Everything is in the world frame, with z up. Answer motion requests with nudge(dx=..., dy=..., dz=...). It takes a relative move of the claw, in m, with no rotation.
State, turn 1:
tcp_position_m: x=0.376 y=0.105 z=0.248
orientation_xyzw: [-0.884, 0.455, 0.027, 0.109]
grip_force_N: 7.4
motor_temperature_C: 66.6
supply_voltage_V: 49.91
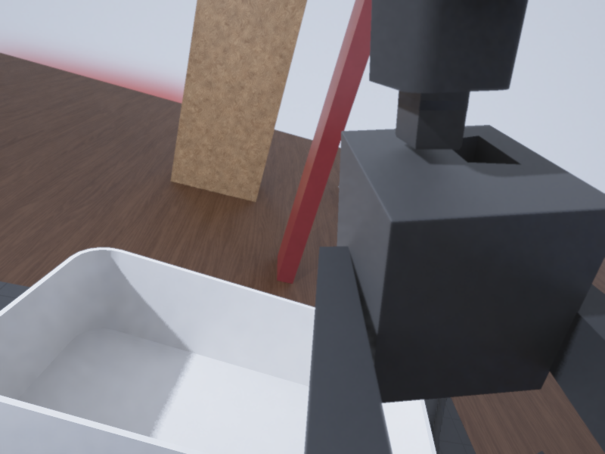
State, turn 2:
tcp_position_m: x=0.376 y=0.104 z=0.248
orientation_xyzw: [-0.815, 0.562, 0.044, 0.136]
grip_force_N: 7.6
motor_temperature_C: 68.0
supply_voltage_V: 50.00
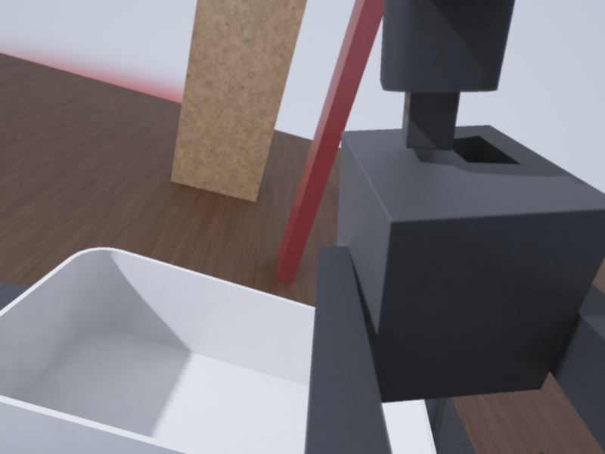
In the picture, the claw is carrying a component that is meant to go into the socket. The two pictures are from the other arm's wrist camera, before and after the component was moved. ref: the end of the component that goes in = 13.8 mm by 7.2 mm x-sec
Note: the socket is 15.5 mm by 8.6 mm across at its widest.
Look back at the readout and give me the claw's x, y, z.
x=0.376 y=0.104 z=0.248

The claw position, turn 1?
x=0.376 y=0.105 z=0.248

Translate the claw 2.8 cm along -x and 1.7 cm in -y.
nudge(dx=-0.028, dy=-0.017, dz=0.000)
